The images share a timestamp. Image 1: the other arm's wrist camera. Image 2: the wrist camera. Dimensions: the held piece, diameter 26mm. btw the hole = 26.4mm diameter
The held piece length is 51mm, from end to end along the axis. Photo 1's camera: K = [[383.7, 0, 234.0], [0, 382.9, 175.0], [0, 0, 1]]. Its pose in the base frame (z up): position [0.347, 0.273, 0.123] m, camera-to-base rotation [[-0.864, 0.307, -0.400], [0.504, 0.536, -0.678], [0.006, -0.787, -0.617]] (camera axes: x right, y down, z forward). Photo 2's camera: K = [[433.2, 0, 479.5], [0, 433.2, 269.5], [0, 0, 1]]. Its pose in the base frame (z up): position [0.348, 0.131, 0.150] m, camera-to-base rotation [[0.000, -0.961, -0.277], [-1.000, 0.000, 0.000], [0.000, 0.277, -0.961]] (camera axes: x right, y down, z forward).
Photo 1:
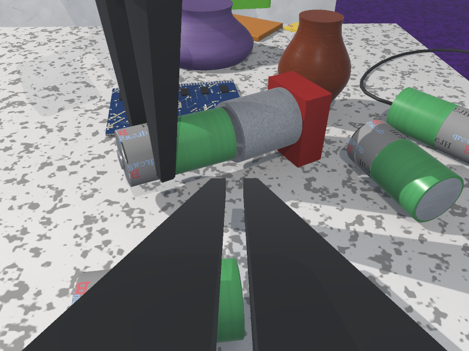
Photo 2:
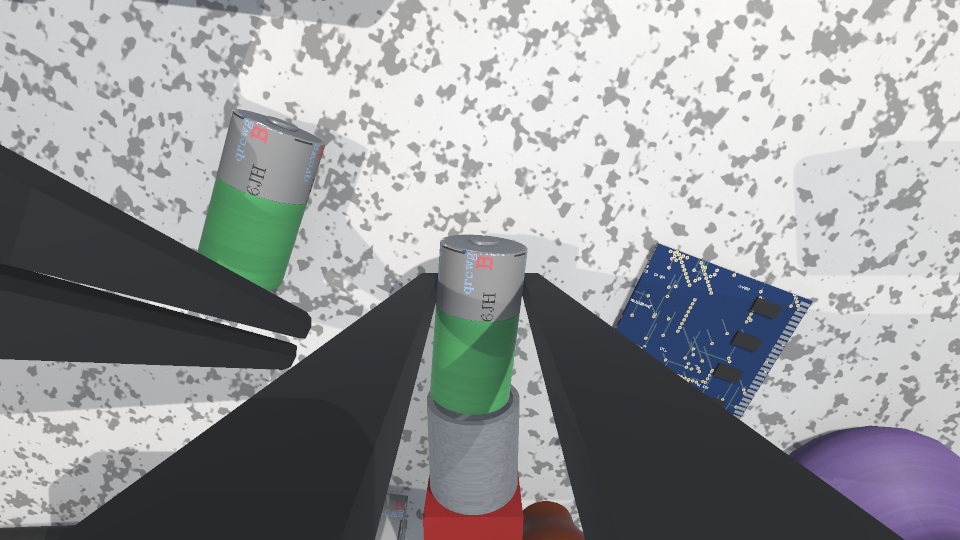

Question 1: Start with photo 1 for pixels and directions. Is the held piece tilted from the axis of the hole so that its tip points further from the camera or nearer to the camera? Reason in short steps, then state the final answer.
If it were straight, the held piece would be seen about 66° from end-on
It's seen about 70° from end-on
Its tail end leans 70 - 66 = 4° further from the camera, so its tip points nearer to the camera
Answer: nearer

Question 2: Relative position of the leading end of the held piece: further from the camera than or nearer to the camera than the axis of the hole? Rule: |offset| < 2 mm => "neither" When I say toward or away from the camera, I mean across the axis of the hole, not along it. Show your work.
Photo 1: tip at [225, 133], hole at [229, 132]
Photo 2: tip at [469, 391], hole at [473, 396]
Let g be the gap along the axis, d the offset away from photo 1's camera, and s the offset downward in photo 1
s ≈ -0.1 mm
In photo 1 it looks 1.6 mm out along the axis: 0.91 g + 0.42 d = 1.6
In photo 2 it looks -1.2 mm across the axis (right is positive): 0.82 d - 0.57 s = -1.2
Solving: g = 2.5 mm, d = -1.5 mm
Answer: neither

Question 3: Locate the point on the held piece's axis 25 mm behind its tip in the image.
[176, 145]

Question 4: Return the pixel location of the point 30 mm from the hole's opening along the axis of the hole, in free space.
[172, 149]

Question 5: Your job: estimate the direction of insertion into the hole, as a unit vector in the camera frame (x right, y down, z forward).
[0.86, -0.31, 0.40]

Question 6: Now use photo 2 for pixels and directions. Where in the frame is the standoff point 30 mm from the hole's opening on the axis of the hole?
[472, 312]

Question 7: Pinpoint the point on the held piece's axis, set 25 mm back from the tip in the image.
[476, 321]

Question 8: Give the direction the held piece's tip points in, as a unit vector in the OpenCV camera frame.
[-0.09, 0.96, 0.27]

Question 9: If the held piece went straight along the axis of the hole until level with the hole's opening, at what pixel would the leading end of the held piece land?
[469, 398]

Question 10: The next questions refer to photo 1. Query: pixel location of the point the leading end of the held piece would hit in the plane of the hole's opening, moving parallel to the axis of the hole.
[230, 132]

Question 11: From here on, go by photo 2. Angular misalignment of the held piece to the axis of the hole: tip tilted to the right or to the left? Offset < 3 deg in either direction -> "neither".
left

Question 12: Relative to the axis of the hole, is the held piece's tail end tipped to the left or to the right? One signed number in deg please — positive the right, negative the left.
5

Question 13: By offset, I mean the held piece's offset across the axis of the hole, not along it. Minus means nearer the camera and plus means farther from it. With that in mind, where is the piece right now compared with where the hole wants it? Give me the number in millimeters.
-0.9 mm

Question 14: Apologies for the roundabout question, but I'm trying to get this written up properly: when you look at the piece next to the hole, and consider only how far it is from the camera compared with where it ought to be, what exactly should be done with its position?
Move it farther from the camera
